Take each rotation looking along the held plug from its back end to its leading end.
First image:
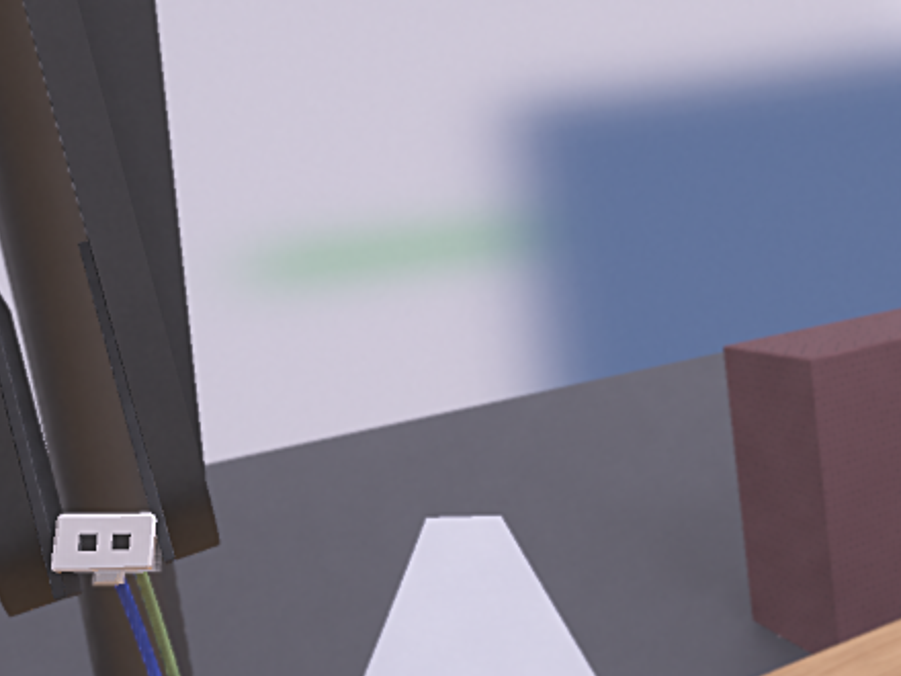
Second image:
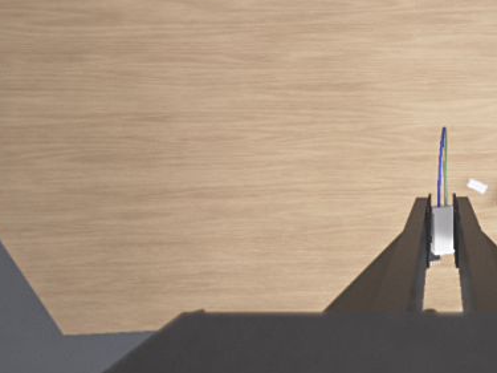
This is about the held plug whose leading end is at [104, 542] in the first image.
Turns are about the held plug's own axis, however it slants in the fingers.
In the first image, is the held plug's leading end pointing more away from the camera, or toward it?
Toward

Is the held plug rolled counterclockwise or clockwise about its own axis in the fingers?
Counterclockwise
